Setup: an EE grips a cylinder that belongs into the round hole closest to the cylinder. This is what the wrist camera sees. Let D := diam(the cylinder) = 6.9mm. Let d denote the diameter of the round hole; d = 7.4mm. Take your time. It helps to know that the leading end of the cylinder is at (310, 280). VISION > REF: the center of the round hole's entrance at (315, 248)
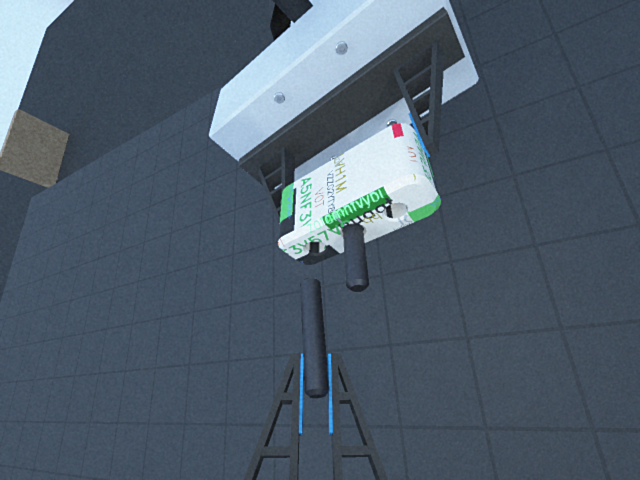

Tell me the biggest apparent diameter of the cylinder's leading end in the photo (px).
13
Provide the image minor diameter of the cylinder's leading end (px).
7
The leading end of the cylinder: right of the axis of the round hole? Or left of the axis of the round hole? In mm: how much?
2 mm left
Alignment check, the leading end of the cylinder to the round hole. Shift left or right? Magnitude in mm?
2 mm right
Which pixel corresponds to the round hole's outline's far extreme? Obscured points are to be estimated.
(315, 254)
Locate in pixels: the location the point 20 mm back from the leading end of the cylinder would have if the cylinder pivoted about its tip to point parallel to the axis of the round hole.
(309, 337)
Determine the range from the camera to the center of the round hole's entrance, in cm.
12.2 cm
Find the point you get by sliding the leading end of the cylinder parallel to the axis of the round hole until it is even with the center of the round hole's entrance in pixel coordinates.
(310, 252)
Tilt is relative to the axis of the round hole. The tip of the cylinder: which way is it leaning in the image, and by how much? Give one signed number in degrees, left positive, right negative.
4°
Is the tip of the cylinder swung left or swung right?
It's swung left.
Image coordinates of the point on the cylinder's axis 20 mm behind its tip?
(313, 337)
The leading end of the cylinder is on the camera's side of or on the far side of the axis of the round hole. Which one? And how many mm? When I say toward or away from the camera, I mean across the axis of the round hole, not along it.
2 mm to the far side
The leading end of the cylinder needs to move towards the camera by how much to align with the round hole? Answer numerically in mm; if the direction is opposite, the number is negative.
2
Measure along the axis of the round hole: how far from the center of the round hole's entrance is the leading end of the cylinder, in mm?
12 mm
